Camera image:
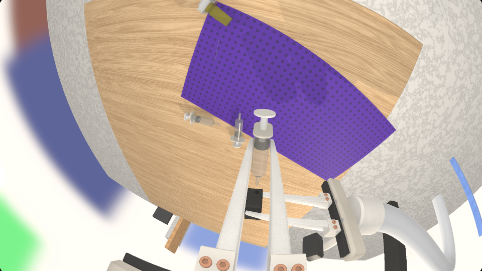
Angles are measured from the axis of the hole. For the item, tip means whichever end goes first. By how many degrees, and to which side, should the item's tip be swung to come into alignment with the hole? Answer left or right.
2.2 degrees, right
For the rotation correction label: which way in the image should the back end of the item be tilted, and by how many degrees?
Left, 2.2°
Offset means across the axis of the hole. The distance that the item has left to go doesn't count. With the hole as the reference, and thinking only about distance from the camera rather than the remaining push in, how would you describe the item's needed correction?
Further from the camera
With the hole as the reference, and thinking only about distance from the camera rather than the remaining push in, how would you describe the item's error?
Closer to the camera than the target
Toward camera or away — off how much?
9.1 mm toward the camera.
